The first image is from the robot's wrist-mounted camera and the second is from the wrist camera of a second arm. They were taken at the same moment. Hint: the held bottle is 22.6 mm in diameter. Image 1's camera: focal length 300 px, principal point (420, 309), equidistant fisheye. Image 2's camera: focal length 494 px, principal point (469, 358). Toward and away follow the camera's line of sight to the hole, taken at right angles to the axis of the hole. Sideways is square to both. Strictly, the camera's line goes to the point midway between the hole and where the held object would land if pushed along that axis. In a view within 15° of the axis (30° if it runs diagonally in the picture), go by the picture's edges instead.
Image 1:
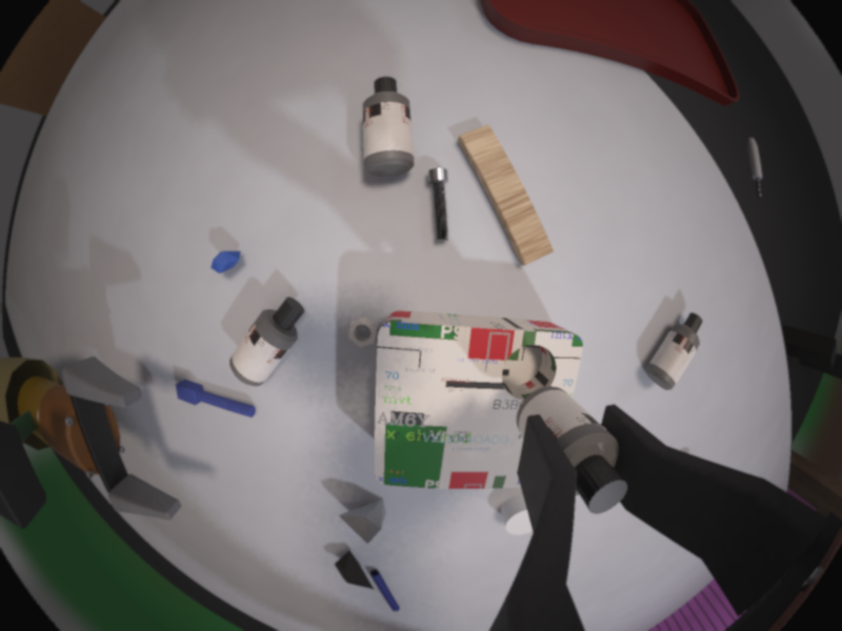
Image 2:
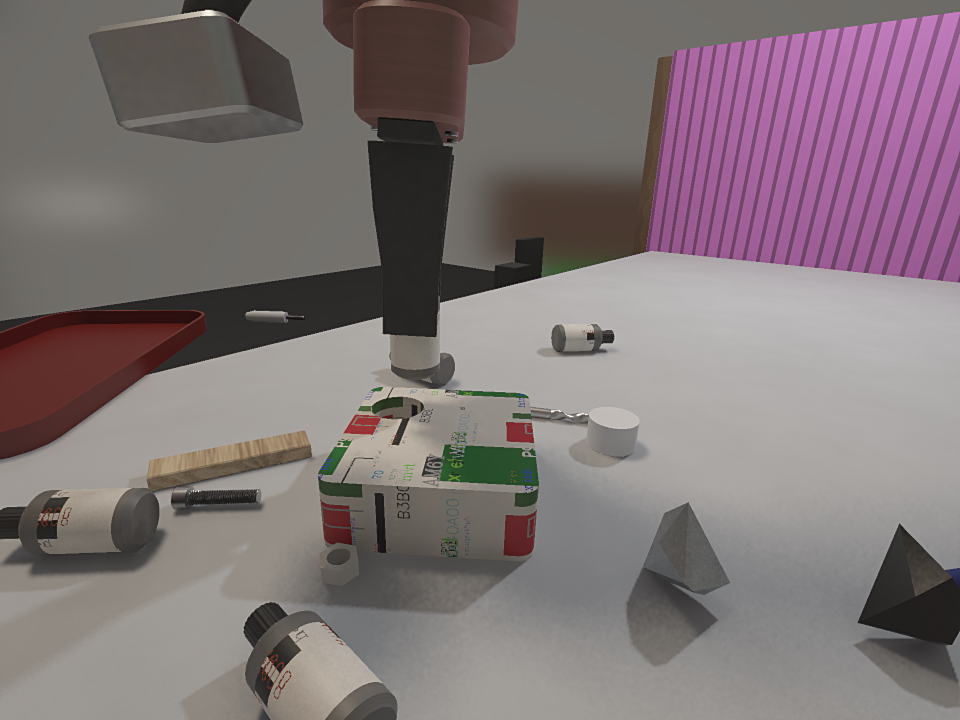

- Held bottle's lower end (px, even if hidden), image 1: (542, 411)
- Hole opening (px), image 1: (530, 373)
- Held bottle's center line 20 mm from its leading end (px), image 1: (564, 438)
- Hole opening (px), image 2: (397, 407)
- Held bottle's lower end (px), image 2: (415, 372)
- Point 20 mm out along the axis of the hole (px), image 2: (396, 368)
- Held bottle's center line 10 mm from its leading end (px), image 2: (415, 352)
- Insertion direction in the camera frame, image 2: [-0.02, 0.94, 0.34]
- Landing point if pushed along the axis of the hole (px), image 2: (416, 407)
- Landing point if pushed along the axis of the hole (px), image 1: (527, 392)
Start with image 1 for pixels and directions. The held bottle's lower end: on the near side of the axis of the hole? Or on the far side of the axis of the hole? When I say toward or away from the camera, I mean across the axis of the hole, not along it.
Far side
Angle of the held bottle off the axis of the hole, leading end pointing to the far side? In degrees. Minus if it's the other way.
0
